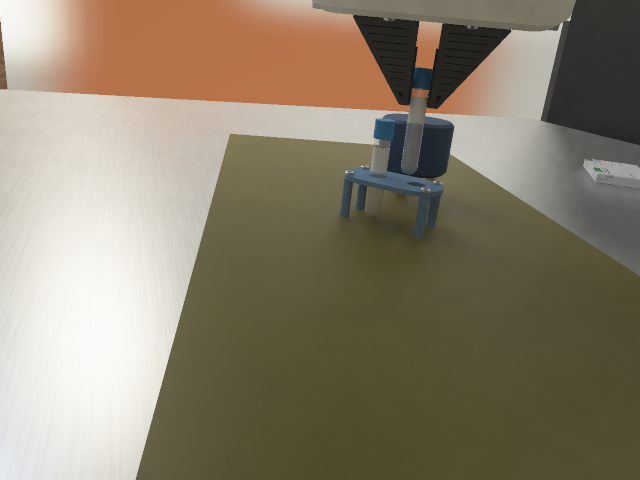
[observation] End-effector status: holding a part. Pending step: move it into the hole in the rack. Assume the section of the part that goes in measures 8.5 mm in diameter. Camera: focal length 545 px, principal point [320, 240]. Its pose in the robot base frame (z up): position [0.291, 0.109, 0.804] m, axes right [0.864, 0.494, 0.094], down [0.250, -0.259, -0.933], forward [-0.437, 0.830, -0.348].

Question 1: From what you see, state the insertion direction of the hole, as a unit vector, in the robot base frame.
[0.00, 0.00, -1.00]
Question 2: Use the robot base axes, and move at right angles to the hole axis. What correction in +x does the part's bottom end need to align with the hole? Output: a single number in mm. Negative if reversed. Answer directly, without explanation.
5.9
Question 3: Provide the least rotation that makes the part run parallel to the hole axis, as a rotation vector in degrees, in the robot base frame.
[8, 3, 0]
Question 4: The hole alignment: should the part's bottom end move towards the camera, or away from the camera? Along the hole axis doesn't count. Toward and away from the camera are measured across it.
Towards
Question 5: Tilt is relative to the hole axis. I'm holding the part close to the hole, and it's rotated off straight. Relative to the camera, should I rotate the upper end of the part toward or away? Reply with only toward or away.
toward
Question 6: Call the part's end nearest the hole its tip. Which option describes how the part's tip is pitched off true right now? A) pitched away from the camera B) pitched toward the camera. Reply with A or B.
B
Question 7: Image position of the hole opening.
[416, 184]
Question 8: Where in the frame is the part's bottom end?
[408, 174]
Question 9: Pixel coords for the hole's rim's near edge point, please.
[416, 186]
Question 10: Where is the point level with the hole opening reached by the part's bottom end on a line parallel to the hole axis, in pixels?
[406, 181]
